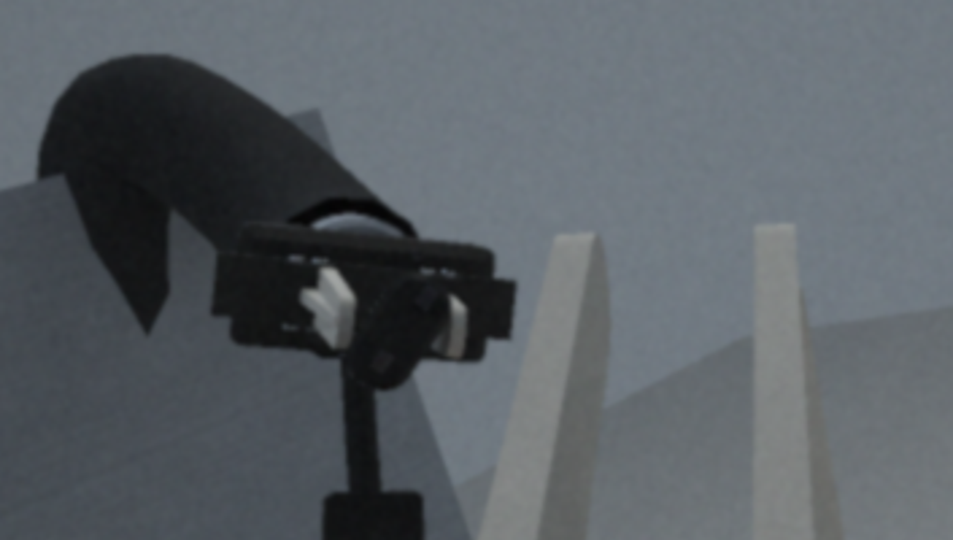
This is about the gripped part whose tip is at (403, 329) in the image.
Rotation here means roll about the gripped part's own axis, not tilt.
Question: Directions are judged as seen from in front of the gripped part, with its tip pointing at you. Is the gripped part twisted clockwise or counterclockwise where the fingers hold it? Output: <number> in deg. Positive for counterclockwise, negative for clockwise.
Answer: -29
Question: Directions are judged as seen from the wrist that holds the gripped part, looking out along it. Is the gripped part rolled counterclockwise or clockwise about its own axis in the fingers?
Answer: Counterclockwise
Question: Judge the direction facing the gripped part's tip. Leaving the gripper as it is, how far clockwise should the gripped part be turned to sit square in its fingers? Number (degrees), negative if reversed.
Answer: -29
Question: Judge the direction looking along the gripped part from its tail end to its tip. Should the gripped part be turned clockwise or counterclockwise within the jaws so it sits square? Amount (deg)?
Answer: 29° clockwise
